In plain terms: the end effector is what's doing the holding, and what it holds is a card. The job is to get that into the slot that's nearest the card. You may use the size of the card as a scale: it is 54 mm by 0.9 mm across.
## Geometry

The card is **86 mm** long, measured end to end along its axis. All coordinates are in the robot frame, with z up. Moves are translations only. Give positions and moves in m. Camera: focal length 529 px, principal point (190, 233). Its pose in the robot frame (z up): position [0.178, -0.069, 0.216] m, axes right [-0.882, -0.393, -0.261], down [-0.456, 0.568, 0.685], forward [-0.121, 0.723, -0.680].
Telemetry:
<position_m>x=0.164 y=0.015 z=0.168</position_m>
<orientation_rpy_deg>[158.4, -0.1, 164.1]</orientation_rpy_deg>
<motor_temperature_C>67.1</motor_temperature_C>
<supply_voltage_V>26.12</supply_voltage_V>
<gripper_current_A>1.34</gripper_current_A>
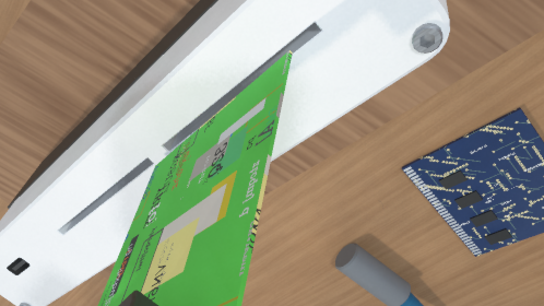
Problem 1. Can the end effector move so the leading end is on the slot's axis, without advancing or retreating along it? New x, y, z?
x=0.163 y=0.010 z=0.168
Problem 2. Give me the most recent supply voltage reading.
26.12 V
